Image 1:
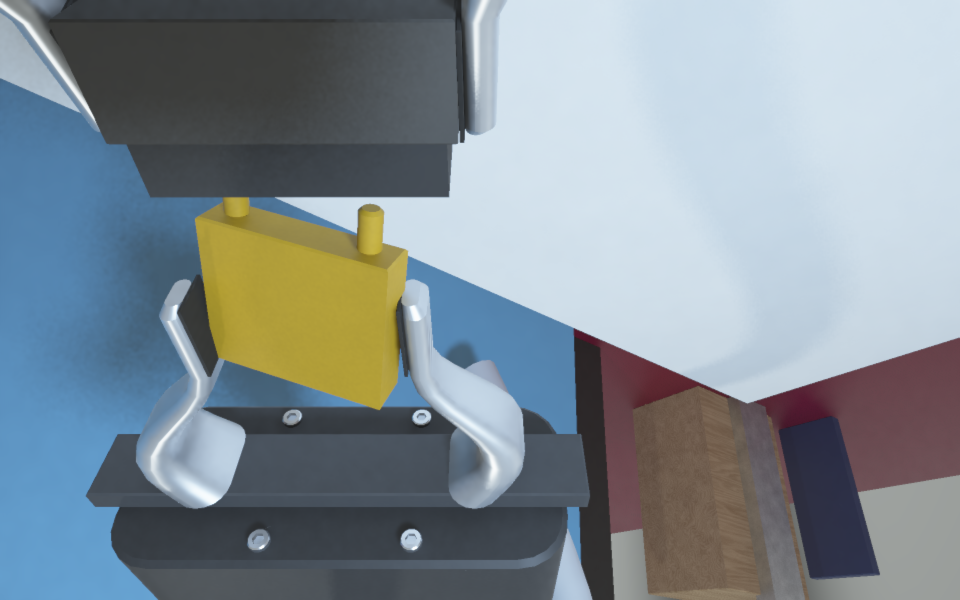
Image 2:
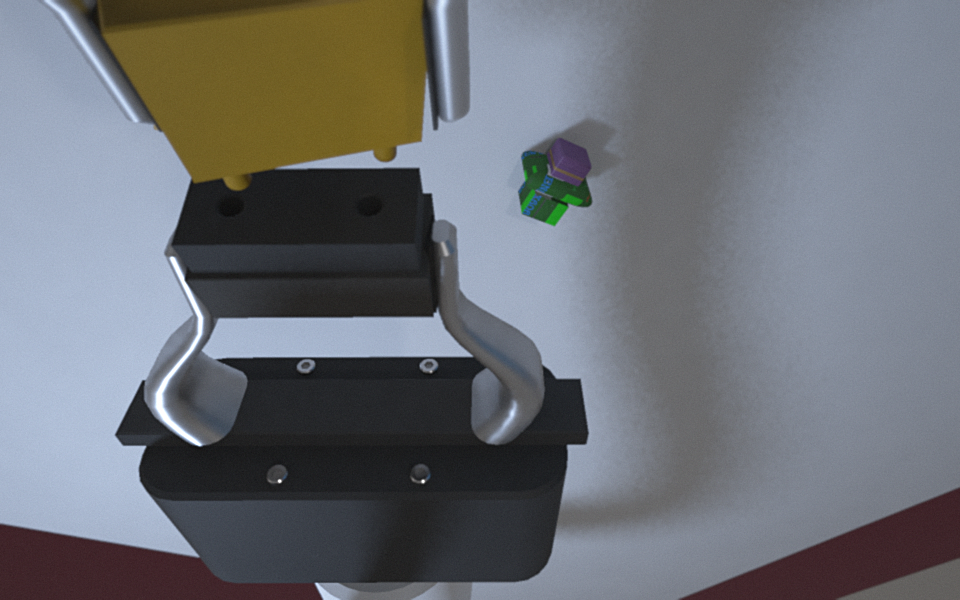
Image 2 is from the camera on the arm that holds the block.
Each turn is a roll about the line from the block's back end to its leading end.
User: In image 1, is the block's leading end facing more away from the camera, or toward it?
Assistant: Toward

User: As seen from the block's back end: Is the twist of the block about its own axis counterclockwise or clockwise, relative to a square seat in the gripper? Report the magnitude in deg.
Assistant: Counterclockwise, 16.6°

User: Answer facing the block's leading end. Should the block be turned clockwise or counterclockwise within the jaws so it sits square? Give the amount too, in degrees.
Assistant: Counterclockwise, 16.6°

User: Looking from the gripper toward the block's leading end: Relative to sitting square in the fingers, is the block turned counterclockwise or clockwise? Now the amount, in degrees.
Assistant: Counterclockwise, 16.6°

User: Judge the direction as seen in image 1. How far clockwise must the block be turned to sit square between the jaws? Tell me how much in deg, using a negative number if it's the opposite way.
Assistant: -16.6
